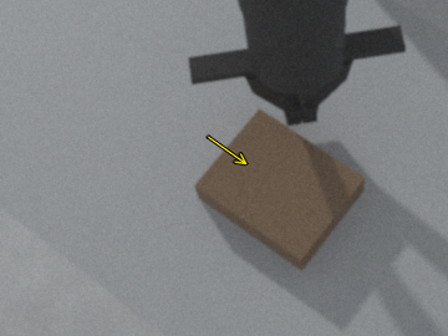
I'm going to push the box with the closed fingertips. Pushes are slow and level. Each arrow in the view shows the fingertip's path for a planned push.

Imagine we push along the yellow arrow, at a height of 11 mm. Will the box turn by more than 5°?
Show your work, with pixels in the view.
The push goes from (208, 137) to (245, 163).
In the view, it goes mostly right.
The center of mass is at (280, 188).
The push's line passes through the center of mass.
Pushing right, through the center of mass, slides it with almost no turn.
Answer: No
